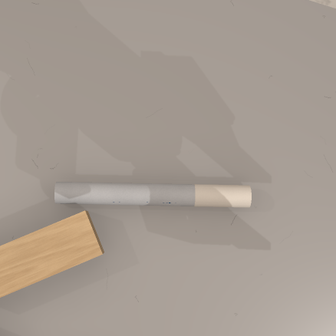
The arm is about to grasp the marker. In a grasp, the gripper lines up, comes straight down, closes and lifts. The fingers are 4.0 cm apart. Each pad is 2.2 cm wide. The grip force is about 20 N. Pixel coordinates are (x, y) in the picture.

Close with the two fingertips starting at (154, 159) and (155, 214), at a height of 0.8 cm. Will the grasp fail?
No.
